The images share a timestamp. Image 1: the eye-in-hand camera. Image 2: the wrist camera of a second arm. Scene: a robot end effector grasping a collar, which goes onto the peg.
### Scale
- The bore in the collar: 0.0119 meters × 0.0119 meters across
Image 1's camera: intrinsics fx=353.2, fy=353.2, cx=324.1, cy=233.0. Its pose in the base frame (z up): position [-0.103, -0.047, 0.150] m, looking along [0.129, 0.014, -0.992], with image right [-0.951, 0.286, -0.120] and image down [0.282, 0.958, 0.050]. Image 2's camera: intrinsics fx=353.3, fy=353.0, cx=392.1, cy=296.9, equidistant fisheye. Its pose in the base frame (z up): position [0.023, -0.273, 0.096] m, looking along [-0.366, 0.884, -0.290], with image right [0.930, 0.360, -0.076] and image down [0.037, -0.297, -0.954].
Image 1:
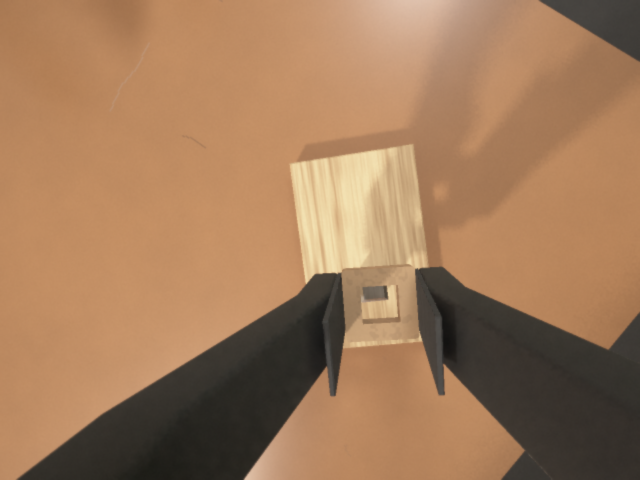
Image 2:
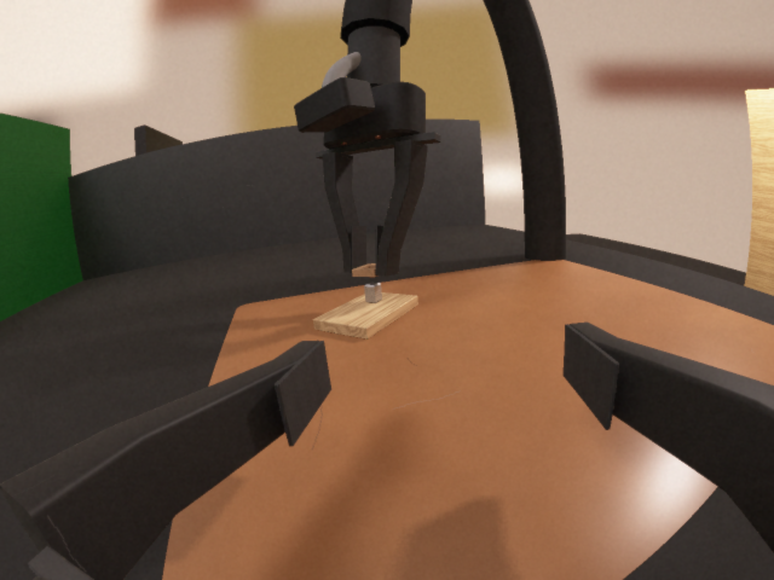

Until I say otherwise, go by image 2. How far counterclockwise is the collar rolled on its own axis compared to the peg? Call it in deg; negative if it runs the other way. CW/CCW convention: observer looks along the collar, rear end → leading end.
-3

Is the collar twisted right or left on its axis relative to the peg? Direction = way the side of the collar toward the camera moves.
left
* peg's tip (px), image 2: [372, 283]
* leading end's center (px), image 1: [378, 300]
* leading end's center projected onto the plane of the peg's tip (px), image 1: [377, 295]
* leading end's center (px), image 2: [371, 273]

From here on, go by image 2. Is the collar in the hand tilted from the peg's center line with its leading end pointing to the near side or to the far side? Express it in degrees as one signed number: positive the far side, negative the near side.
-2
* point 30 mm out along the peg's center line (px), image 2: [369, 247]
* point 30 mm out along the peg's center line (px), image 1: [374, 311]
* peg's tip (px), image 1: [373, 288]

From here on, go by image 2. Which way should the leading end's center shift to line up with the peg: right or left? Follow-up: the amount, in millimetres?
left, 0.3 mm
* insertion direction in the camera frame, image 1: [0.12, -0.05, 0.99]
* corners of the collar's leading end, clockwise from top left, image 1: [341, 268], [411, 263], [416, 332], [346, 336]

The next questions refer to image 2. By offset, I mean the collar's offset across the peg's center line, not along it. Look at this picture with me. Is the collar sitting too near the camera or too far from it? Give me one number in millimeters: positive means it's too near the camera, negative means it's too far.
-2.9 mm

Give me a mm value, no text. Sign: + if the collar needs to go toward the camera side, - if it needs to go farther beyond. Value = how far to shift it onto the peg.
2.9
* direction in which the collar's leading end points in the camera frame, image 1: [0.06, -0.04, 1.00]
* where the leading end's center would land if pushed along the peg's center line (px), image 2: [372, 282]
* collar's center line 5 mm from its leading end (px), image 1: [380, 304]
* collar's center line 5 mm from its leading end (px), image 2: [371, 267]

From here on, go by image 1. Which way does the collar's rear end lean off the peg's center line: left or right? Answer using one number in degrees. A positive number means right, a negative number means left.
3
